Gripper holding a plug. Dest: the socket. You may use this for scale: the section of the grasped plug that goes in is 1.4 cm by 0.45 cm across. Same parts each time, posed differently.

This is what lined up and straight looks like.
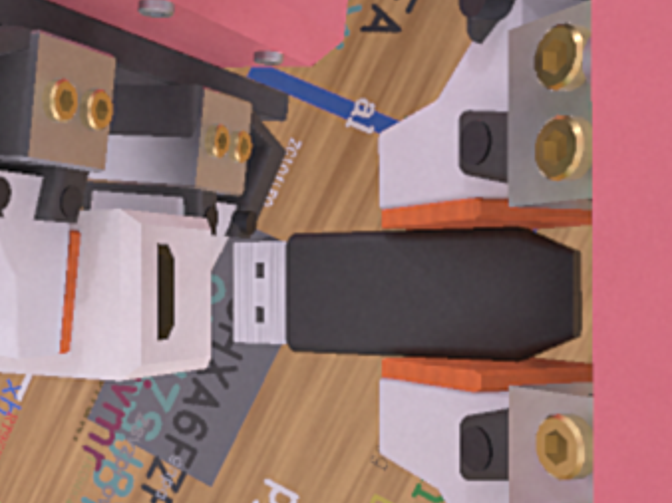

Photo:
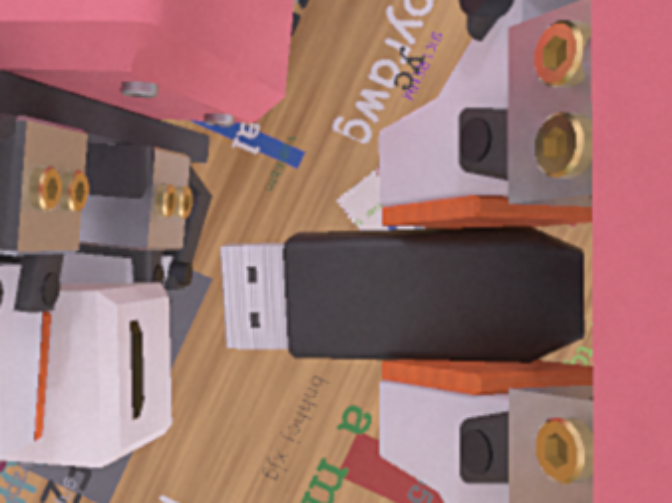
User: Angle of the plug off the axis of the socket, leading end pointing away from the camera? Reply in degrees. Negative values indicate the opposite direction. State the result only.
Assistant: 0

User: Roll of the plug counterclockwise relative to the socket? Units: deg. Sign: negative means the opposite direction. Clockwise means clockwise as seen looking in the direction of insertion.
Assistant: 7
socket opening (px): [137, 368]
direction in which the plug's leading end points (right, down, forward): [-0.92, 0.01, 0.39]
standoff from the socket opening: 0.0150 m

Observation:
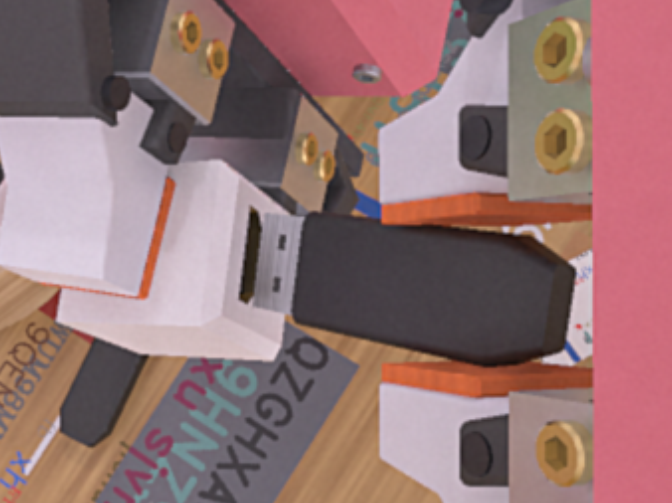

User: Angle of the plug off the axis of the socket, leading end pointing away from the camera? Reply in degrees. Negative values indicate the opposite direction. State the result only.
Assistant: 16

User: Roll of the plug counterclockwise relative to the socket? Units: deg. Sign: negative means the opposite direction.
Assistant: 15
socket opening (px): [251, 256]
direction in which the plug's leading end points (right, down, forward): [-0.65, -0.14, 0.75]
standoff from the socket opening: 0.0016 m

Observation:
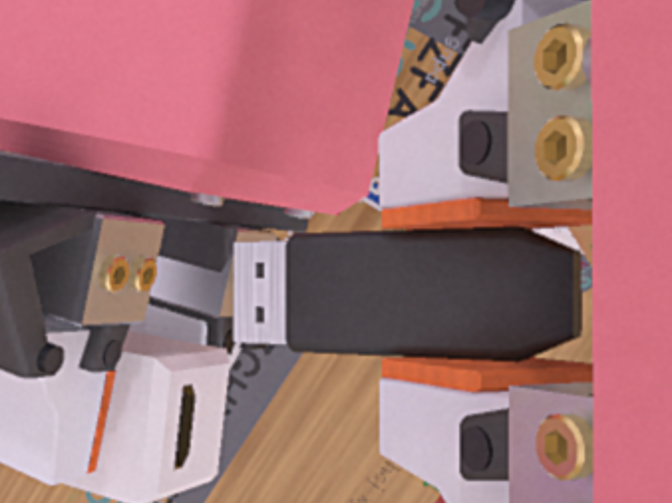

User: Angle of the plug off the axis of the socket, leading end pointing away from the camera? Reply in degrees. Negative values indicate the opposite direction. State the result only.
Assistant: 2

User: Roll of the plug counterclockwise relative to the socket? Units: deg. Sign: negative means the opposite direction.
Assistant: 0
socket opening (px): [185, 426]
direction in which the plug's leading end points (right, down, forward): [-0.83, 0.00, 0.56]
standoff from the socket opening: 0.0164 m

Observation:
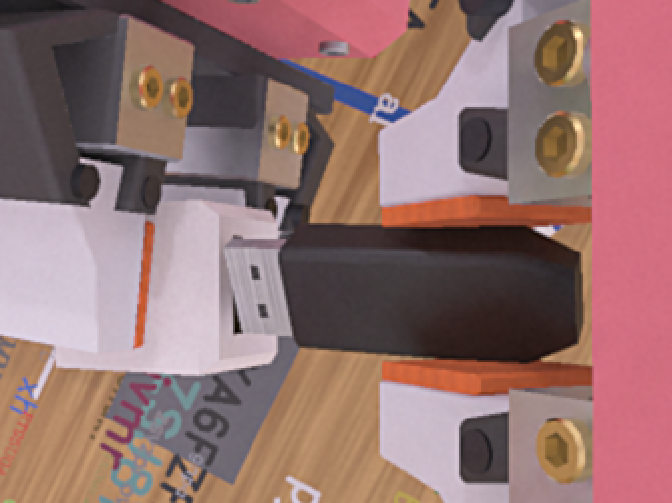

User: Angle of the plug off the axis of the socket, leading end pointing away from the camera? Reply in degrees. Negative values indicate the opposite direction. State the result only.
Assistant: 0

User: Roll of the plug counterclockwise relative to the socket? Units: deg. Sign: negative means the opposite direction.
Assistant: 31
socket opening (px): [240, 284]
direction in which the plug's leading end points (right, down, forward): [-0.84, -0.04, 0.54]
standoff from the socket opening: 0.0020 m

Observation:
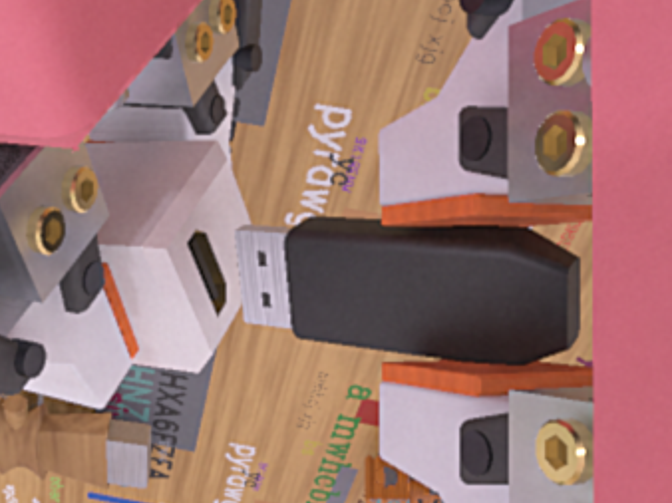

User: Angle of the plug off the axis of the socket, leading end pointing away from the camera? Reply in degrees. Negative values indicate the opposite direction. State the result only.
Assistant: 2

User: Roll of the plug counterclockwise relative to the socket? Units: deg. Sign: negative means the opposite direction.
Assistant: -22
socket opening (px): [209, 270]
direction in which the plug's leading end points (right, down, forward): [-0.79, -0.09, 0.61]
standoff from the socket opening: 0.0049 m
